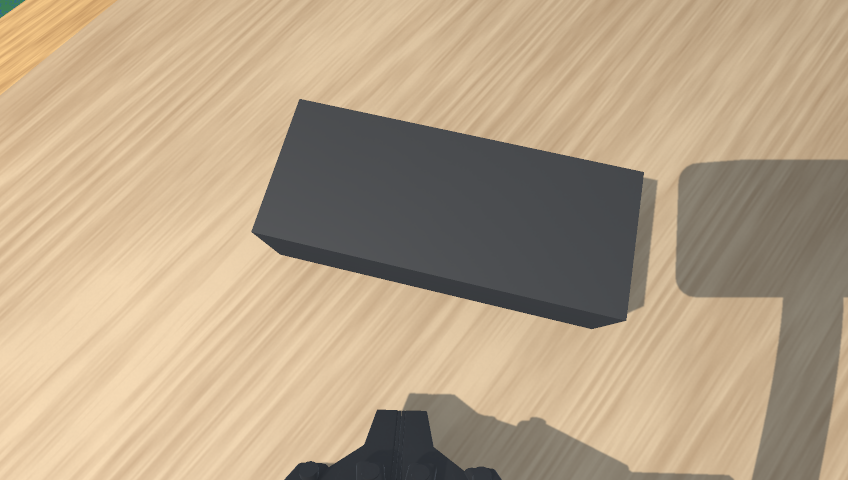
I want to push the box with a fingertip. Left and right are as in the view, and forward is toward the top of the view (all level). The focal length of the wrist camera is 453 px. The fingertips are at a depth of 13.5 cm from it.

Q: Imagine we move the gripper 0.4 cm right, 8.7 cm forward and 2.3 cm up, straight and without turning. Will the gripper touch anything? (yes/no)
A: yes

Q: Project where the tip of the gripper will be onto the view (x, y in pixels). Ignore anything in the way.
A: (415, 131)

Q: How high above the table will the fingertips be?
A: 3.3 cm
